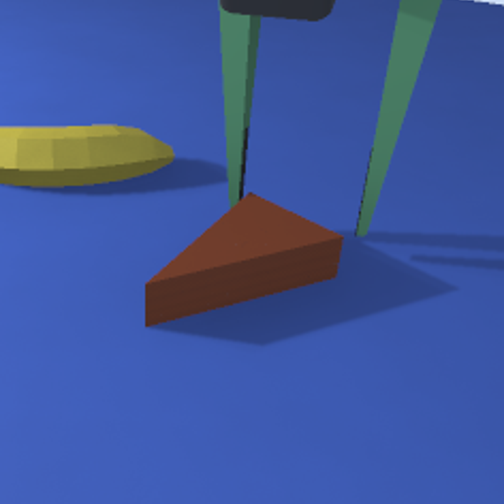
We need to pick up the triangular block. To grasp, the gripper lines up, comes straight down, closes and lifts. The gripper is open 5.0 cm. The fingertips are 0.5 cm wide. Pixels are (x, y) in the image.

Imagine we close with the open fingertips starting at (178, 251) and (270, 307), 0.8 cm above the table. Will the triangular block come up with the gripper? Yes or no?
Yes
